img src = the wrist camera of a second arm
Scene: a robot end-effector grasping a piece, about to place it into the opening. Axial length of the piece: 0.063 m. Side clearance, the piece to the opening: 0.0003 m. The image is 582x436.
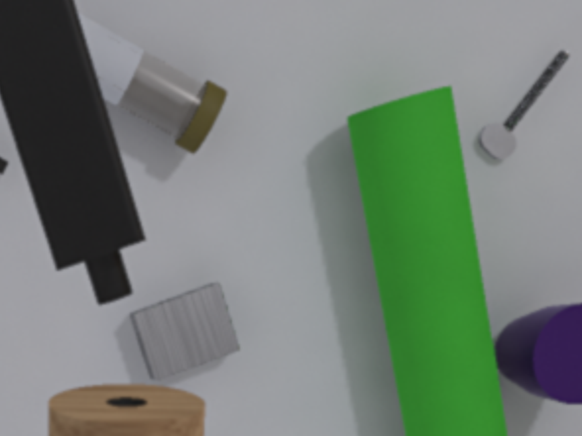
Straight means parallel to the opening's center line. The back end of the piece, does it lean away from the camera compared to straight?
Yes
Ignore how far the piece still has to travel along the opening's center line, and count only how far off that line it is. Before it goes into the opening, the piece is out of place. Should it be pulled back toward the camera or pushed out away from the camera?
Pulled back
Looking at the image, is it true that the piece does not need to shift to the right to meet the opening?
No
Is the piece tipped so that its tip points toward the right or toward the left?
Its tip points toward the right.
